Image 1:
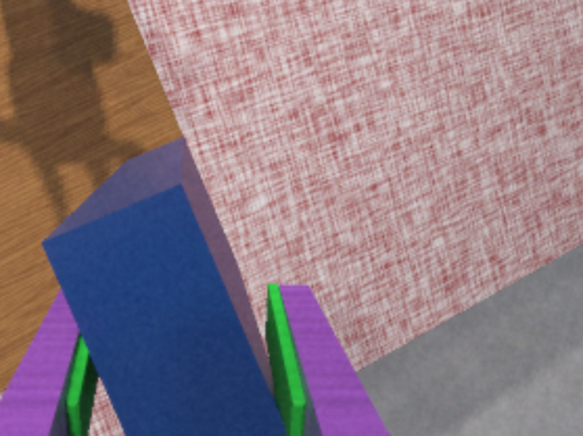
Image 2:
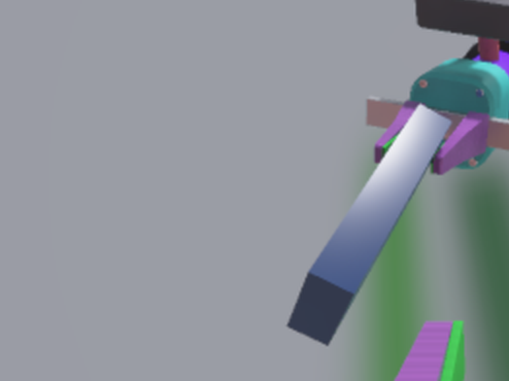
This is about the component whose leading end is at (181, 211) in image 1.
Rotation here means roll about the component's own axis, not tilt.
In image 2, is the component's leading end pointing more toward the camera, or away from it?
Toward

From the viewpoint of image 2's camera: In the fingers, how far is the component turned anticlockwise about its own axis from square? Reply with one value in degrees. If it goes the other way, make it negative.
-23

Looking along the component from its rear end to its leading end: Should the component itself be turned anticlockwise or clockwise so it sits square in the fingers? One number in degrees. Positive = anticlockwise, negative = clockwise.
-23
